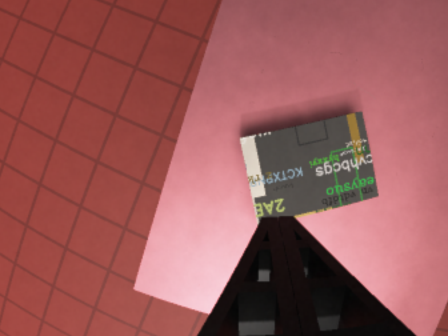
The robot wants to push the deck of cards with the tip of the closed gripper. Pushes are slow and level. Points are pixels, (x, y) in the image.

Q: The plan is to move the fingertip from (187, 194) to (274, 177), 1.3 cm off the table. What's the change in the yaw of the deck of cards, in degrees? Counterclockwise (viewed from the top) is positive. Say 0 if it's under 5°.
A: 0

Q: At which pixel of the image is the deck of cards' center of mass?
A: (309, 168)

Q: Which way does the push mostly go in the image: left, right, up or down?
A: right
